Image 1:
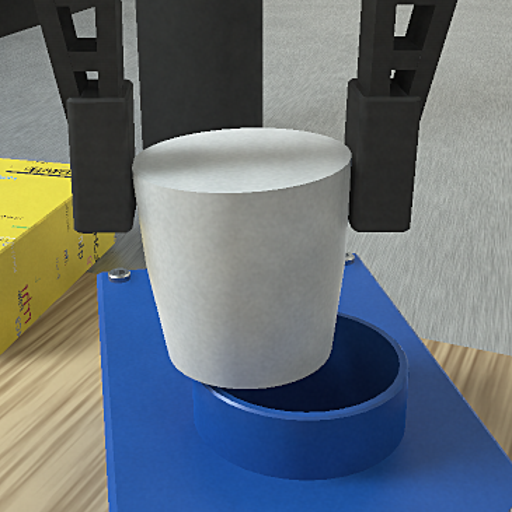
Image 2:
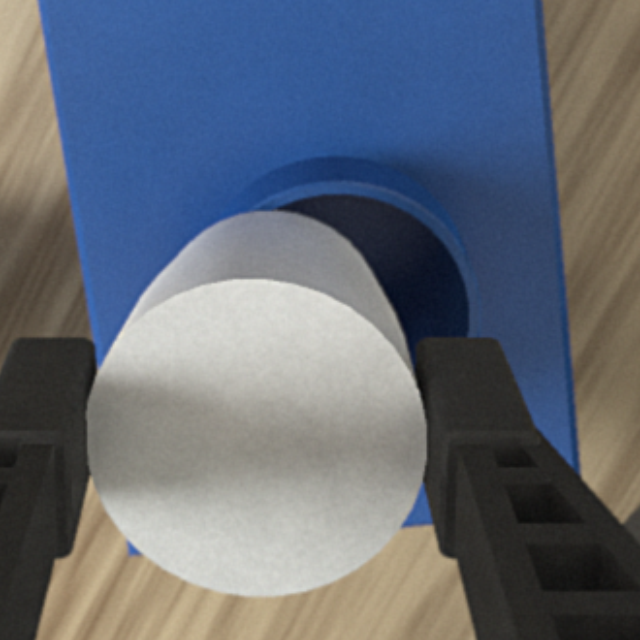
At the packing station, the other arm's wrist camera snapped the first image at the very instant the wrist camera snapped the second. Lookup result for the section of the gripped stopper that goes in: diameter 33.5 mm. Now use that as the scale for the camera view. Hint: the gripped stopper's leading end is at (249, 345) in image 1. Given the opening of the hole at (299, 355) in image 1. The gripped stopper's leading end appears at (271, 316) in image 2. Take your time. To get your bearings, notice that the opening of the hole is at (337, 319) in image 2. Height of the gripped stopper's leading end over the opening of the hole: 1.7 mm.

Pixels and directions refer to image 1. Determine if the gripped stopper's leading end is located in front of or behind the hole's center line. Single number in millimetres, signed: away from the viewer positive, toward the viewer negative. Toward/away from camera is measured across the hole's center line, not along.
0
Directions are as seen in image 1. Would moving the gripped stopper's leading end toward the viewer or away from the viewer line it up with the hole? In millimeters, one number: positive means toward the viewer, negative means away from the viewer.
0
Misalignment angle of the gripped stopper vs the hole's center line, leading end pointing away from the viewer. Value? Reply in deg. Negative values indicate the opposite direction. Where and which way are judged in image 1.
-1
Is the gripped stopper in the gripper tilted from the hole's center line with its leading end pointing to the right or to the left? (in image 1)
Right
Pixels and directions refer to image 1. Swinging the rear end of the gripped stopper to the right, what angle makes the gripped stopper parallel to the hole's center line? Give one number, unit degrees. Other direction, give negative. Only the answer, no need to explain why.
2
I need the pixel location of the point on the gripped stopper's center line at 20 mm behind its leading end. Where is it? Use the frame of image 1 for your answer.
(244, 239)
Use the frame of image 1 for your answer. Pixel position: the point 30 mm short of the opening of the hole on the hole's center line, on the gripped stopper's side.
(302, 194)
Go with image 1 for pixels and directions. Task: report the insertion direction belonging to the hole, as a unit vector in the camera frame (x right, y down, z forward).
[0.03, 0.94, 0.35]
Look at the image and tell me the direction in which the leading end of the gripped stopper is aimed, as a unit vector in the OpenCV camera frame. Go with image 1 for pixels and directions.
[0.06, 0.94, 0.33]
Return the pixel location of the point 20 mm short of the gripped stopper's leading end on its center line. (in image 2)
(262, 382)
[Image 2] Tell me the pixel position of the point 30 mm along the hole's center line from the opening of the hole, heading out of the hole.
(347, 429)
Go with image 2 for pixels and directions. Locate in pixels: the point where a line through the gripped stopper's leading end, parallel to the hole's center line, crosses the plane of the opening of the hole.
(271, 311)
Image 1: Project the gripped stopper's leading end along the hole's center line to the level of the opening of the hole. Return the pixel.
(249, 353)
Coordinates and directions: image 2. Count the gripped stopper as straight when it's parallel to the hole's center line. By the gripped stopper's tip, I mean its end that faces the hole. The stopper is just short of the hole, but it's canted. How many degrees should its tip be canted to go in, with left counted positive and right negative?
+2°
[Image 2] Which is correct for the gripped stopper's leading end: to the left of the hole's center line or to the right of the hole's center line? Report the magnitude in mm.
9 mm left
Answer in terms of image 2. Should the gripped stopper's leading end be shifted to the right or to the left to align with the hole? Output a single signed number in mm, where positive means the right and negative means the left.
9
